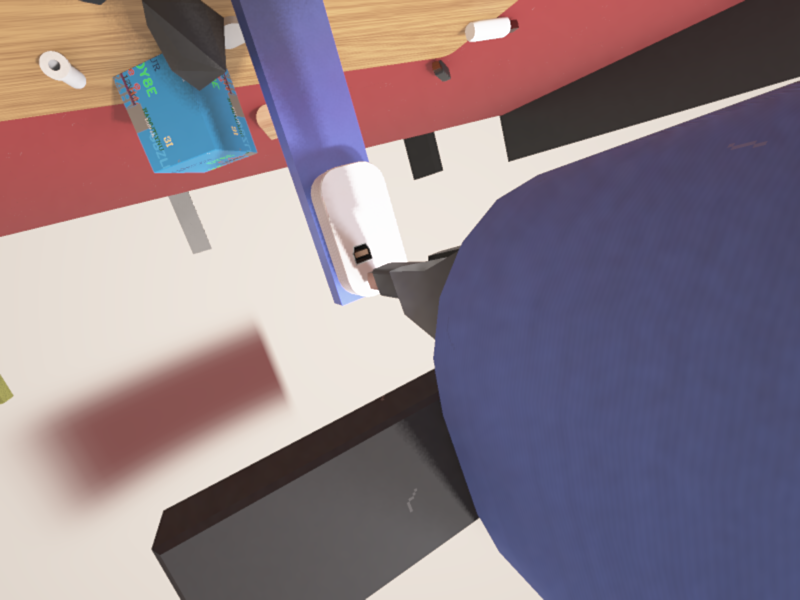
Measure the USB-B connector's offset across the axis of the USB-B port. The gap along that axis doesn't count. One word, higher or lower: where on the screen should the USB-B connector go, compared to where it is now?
higher
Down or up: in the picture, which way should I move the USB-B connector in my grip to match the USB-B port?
up
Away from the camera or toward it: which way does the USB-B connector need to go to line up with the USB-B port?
toward
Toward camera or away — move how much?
5.1 mm toward the camera.
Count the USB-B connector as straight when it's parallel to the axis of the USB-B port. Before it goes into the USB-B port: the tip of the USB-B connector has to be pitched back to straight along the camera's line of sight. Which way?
Toward the lens
